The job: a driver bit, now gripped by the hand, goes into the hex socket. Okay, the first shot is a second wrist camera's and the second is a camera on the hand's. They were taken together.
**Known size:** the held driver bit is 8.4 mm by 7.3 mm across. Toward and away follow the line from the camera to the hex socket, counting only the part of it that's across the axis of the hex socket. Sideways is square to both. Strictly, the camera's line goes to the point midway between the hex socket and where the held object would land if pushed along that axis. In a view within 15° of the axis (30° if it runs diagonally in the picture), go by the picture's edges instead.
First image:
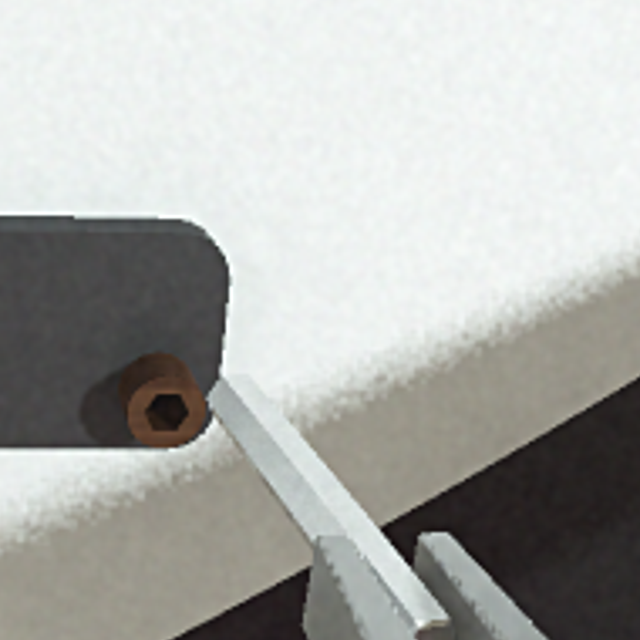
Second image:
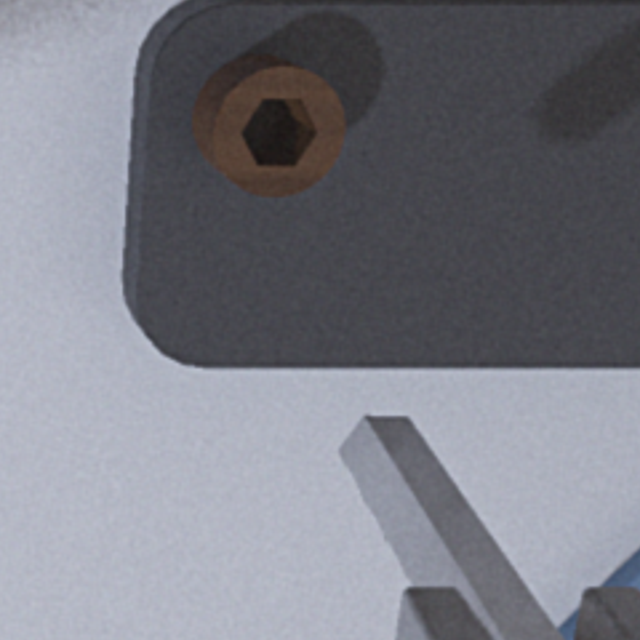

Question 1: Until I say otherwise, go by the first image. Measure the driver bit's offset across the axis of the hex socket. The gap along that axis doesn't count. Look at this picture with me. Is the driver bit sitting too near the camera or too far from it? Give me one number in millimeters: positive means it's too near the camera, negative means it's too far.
+20.8 mm
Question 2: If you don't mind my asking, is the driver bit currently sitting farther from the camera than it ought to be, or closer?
closer
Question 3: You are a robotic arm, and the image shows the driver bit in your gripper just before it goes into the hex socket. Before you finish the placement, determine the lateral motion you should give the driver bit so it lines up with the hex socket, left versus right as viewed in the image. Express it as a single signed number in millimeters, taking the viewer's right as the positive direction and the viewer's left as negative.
-10.9 mm
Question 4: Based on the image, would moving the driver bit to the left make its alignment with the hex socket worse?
No
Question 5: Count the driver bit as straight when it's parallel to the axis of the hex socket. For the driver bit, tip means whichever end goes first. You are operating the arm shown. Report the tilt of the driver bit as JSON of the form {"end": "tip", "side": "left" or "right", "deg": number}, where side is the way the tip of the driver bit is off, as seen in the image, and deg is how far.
{"end": "tip", "side": "left", "deg": 6}
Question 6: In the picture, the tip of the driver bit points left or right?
left
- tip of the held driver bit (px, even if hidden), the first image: (231, 395)
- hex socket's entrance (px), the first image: (166, 412)
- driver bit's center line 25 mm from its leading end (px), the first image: (293, 474)
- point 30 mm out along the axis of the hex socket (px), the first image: (199, 490)
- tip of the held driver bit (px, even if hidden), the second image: (381, 450)
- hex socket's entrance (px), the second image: (279, 132)
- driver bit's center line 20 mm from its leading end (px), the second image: (426, 523)
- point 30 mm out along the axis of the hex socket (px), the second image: (358, 182)
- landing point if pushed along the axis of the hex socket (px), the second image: (266, 332)
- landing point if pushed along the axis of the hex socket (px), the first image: (174, 294)
